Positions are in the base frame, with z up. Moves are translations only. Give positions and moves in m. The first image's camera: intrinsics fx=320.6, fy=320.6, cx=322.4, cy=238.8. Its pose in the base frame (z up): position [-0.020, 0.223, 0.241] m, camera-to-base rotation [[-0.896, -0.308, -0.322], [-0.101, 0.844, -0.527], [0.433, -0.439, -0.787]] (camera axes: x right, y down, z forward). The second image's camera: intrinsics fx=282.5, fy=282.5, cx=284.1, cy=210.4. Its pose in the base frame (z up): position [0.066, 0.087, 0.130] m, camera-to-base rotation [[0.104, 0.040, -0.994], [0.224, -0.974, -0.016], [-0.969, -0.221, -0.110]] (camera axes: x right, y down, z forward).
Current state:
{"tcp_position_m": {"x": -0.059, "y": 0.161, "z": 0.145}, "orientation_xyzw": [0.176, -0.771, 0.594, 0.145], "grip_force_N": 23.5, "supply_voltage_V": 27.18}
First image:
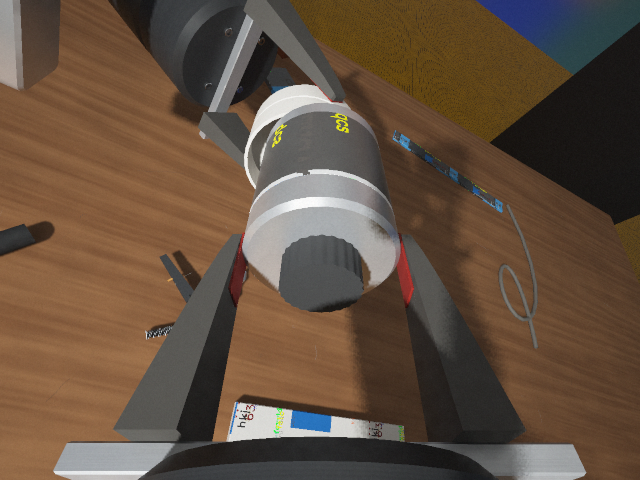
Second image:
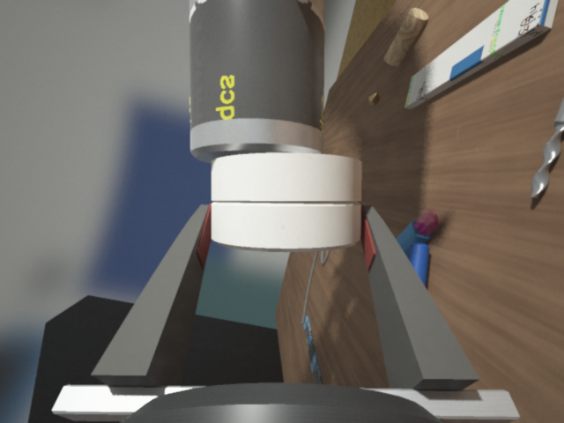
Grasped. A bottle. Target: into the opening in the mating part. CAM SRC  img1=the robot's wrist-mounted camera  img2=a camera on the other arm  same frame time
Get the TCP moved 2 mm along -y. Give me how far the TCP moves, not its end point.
{"x": 0.000, "y": -0.002, "z": 0.000}
